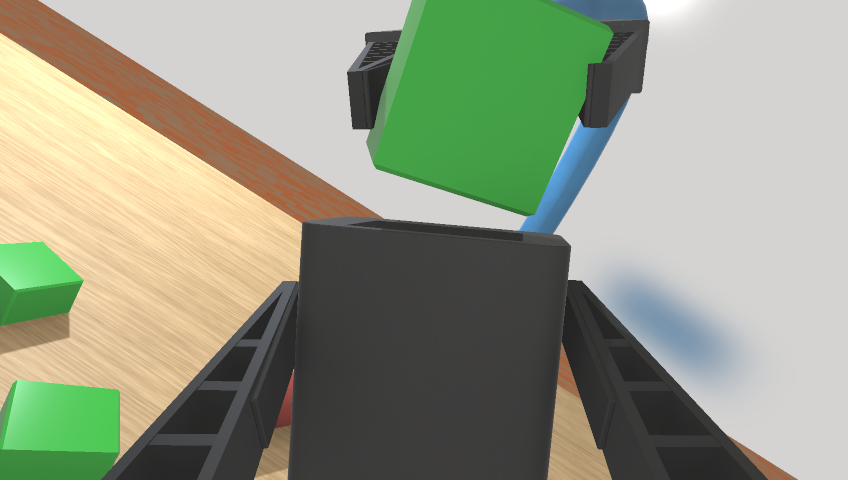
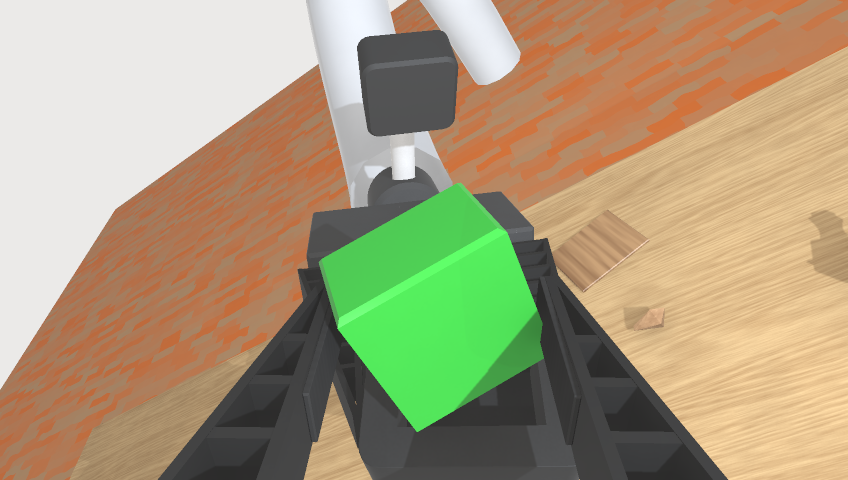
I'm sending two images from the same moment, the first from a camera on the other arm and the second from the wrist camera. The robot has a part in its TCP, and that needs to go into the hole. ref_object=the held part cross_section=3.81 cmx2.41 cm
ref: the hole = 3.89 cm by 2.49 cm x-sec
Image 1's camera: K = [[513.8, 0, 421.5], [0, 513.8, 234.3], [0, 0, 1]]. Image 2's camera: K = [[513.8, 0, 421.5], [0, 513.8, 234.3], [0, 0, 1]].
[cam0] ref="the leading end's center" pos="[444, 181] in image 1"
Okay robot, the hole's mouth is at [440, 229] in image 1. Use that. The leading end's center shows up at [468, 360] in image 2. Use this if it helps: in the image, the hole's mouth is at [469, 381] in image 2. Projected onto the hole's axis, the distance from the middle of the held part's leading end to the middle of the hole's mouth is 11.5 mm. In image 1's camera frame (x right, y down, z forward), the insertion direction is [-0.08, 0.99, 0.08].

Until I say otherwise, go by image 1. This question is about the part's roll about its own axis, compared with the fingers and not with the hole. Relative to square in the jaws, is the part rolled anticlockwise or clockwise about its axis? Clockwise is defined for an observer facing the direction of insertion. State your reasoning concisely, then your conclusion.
Across its leading end, its midline runs from [372, 158] to [510, 202]
Square in the fingers, that would run from [375, 154] to [515, 209]
So it's rolled about 22° anticlockwise
Answer: Anticlockwise

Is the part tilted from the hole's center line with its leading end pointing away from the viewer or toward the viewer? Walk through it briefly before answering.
If it were straight, the part would be seen about 91° from end-on
It's seen about 80° from end-on
Its back end leans 91 - 80 = 11° toward the viewer, so its leading end points away from the viewer
Answer: Away

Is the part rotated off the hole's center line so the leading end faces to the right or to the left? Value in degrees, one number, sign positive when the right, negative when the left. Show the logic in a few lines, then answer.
Leading end at [444, 181]
30 mm back along its center line: [491, 55]
If it were straight, that would be at [454, 51]
The difference has a component of 36.3 px to the right
At about 4.43 px/mm, that's 36.3 / 4.43 = 8.2 mm
Its back end leans asin(8.2 / 30) = 16° that way, so its leading end points to the left
Answer: -16

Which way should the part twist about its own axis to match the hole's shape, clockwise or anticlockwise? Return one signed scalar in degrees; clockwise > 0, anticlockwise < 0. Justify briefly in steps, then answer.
Across its leading end, its midline runs from [372, 158] to [510, 202]
Matched to the hole, that would run from [376, 154] to [514, 209]
So it's rolled about 23° anticlockwise
Answer: +23
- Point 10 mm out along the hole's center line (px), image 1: [443, 187]
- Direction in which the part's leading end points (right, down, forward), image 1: [-0.34, 0.90, 0.28]
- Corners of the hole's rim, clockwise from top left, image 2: [401, 343], [534, 339], [546, 425], [397, 427]
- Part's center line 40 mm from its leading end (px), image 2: [407, 253]
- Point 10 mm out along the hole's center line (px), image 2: [468, 364]
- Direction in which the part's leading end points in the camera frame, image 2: [0.38, 0.72, 0.58]
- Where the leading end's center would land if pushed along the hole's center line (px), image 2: [468, 380]
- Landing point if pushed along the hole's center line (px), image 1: [440, 229]
